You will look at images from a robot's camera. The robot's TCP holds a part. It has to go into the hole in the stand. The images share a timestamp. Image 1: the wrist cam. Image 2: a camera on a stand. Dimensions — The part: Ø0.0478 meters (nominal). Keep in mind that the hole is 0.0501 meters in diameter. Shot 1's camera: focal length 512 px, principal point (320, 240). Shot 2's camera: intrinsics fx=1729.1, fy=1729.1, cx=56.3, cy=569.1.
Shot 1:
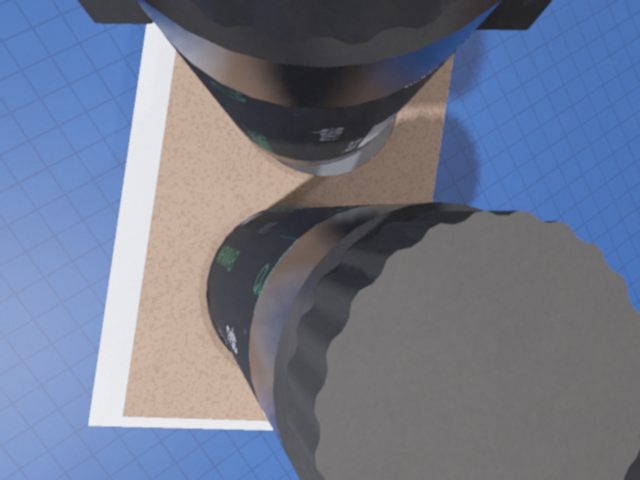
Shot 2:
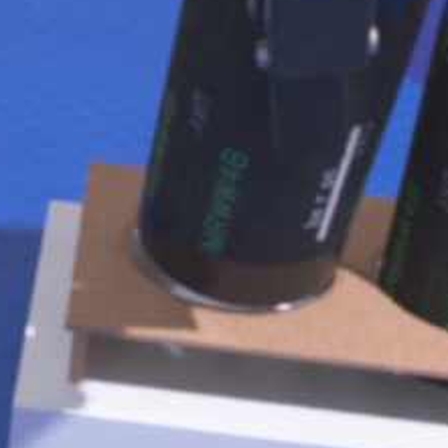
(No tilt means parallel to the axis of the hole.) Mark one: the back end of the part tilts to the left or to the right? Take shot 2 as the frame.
right

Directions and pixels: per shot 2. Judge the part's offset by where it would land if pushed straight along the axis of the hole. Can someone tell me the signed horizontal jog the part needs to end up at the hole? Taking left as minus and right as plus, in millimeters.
-0.7 mm

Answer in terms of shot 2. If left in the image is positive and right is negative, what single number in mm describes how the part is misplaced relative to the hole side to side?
-0.7 mm

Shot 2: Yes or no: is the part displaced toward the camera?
Yes

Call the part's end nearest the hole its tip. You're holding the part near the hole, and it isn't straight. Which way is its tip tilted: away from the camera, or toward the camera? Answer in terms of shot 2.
away

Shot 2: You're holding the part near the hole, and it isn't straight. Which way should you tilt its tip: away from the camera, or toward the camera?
toward

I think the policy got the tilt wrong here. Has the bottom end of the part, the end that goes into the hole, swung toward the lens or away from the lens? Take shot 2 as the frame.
away
